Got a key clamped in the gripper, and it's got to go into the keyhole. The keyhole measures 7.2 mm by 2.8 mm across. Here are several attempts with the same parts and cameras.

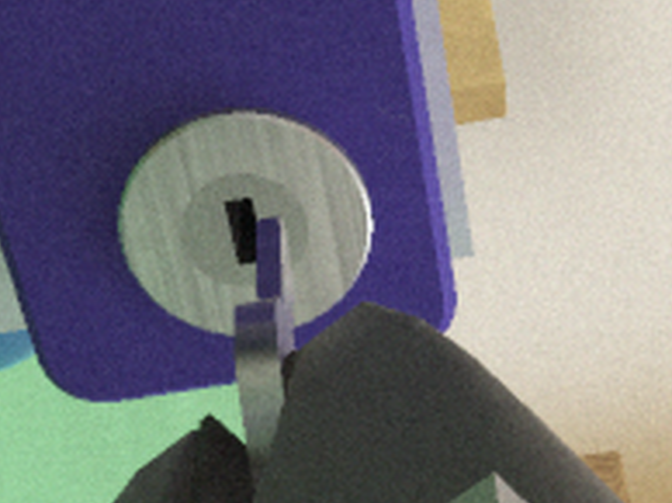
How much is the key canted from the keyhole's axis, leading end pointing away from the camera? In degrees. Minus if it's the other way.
0.6

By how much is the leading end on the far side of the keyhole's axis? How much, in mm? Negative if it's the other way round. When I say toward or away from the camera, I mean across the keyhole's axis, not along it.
-6.3

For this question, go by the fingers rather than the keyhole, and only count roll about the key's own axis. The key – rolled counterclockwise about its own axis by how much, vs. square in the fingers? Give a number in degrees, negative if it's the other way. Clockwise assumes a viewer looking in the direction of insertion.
-31.6

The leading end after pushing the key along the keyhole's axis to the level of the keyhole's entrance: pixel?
(275, 174)

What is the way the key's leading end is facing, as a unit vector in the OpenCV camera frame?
[-0.01, -0.55, 0.83]

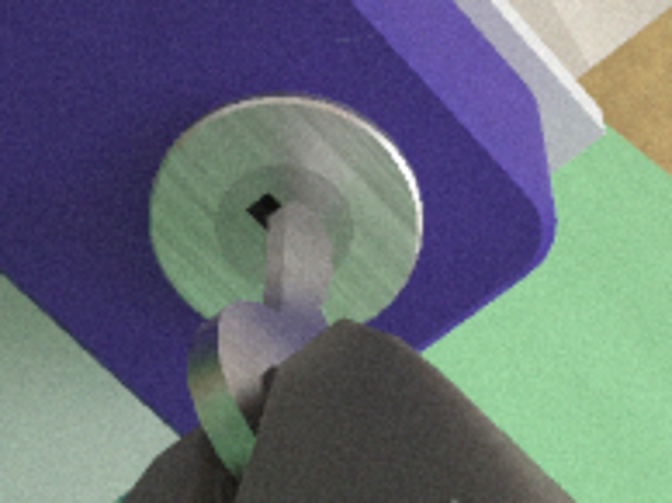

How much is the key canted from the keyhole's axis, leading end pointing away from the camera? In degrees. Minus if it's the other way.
-2.3

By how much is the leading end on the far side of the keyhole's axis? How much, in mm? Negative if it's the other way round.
-1.6

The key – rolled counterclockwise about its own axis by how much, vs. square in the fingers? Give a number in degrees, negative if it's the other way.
0.0

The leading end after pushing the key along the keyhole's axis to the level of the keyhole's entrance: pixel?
(303, 214)

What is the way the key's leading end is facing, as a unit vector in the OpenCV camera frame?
[0.03, -0.57, 0.82]
